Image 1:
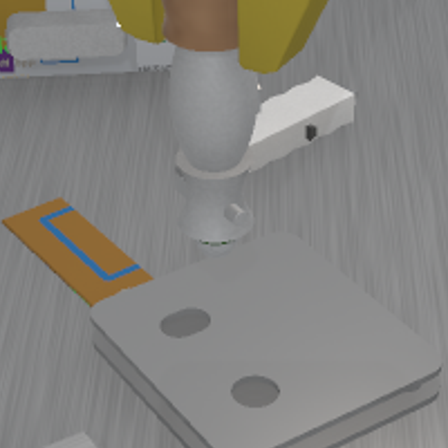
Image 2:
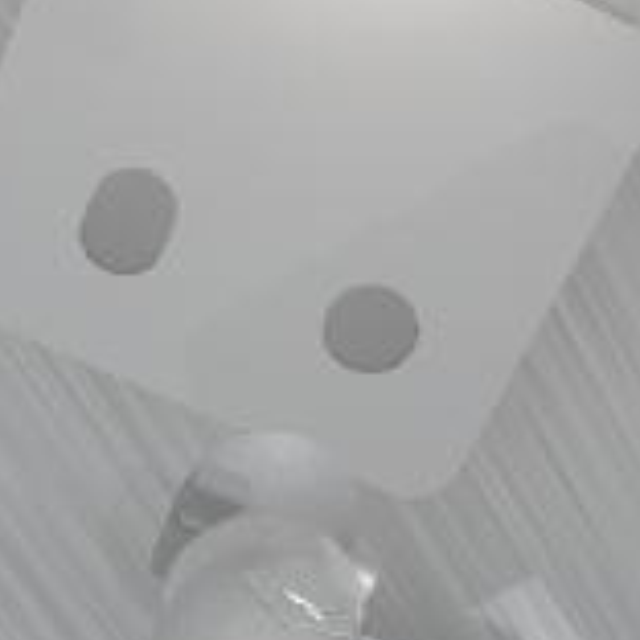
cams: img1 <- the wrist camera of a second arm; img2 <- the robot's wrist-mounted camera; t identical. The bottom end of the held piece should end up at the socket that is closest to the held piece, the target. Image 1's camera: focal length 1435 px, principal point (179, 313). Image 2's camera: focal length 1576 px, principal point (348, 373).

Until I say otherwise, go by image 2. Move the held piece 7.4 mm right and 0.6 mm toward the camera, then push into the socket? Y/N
Yes. It's already straight, so go ahead.
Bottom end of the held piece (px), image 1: (216, 250)
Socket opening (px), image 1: (255, 391)
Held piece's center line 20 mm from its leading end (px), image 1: (214, 149)
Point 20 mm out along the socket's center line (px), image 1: (255, 303)
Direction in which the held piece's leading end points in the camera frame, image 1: [0.03, 0.78, 0.62]
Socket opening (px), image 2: (370, 329)
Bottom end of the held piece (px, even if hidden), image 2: (276, 475)
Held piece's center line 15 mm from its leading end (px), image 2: (266, 577)
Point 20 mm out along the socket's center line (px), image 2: (373, 420)
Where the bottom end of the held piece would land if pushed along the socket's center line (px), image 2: (289, 333)
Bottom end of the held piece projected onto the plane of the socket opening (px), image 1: (219, 378)
